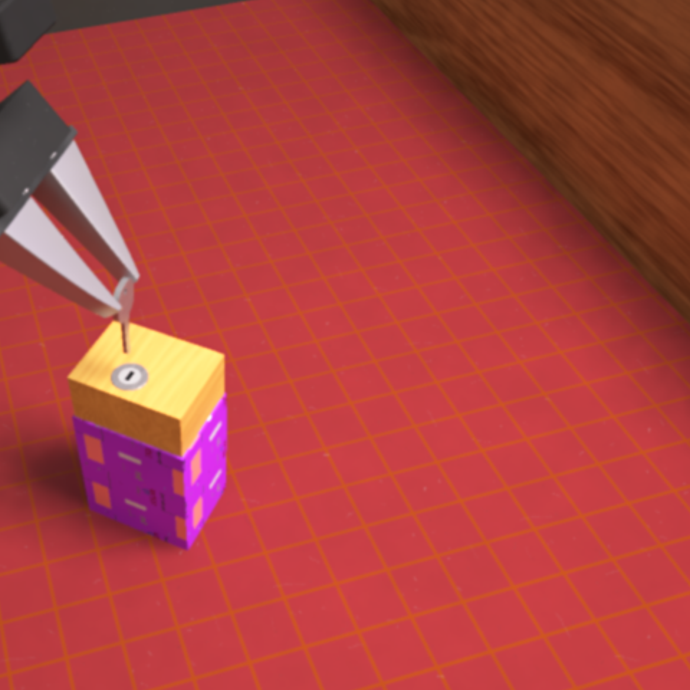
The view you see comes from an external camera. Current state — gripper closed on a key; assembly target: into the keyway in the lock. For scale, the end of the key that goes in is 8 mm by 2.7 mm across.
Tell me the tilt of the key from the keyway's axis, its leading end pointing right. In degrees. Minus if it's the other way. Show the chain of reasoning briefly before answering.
Leading end at (127, 352)
50 mm back along its center line: (122, 291)
If it were straight, that would be at (121, 290)
The difference has a component of 1.2 px right
At about 1.73 px/mm, that's 1.2 / 1.73 = 0.7 mm
Its top leans asin(0.7 / 50) = 1° that way, so its leading end points left
Answer: -1
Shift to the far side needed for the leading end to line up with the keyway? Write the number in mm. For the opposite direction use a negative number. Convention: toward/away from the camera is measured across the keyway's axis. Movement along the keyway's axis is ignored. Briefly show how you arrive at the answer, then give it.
Leading end at (127, 352), keyway at (129, 376)
Gap along the axis ≈ 19.4 mm
Pushed straight in, it lands at (130, 374)
Its miss has a component of 1.6 px to the far side
Scale that way ≈ 1.13 px/mm
Offset = 1.6 / 1.13 = 1.4 mm
Answer: -1.4
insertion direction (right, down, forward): [0.04, 0.64, 0.76]
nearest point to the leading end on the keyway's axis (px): (127, 354)
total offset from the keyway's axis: 1.5 mm
